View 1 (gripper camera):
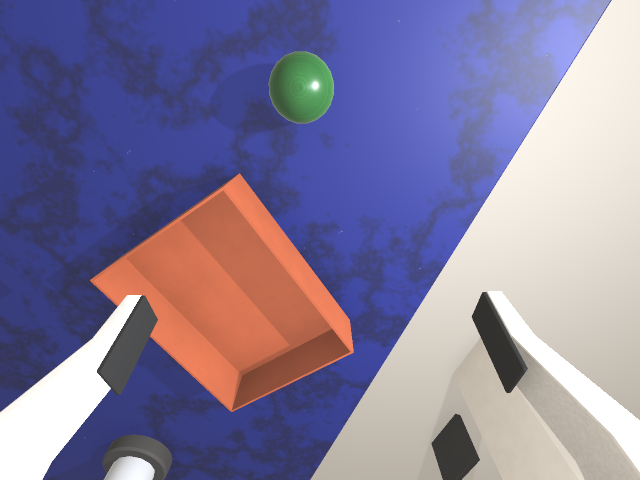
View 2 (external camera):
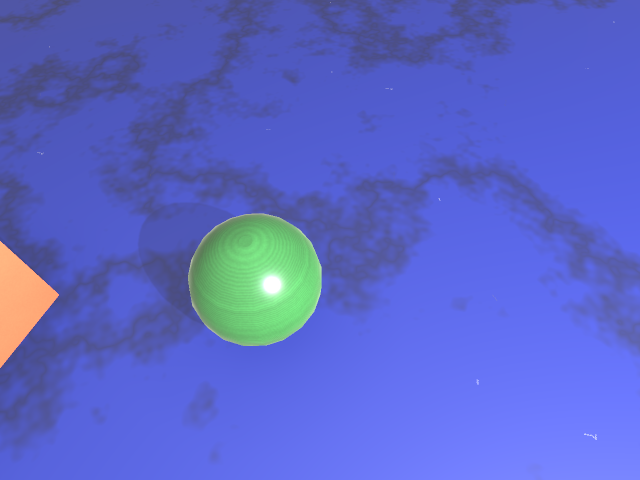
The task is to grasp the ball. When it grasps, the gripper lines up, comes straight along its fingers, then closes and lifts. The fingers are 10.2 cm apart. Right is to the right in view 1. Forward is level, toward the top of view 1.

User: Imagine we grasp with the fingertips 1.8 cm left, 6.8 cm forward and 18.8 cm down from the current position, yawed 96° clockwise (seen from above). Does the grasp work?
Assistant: Yes.
